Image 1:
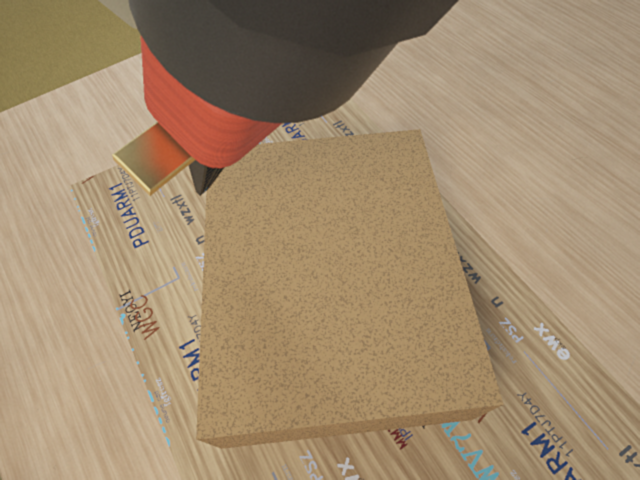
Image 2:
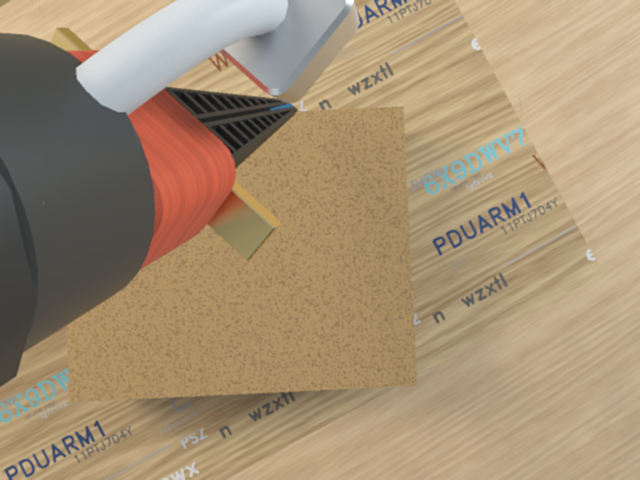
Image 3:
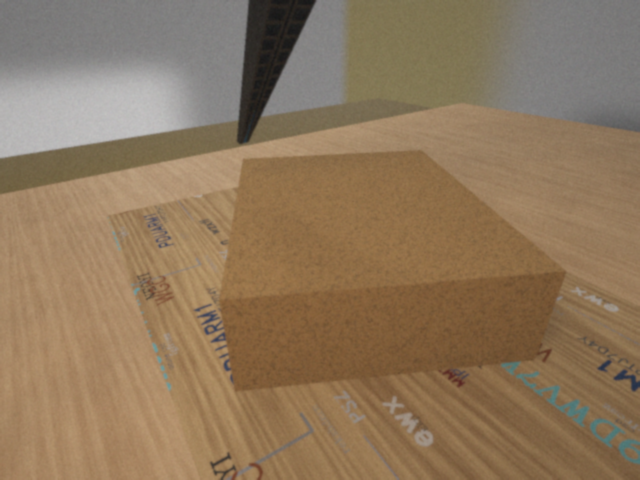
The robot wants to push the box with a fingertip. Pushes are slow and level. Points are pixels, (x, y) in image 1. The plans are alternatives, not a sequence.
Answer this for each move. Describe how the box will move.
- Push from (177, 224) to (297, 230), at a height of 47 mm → It slides, and turns clockwise by about 15° (seen from above).
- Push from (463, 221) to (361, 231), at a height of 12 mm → It slides, and turns counterclockwise by about 15° (seen from above).
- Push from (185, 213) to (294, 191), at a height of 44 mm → It slides, and turns clockwise by about 25° (seen from above).
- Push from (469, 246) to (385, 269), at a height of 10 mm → It slides along with almost no turn.
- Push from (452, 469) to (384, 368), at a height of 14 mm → It slides along with almost no turn.
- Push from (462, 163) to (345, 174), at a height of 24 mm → It slides, and turns counterclockwise by about 20° (seen from above).
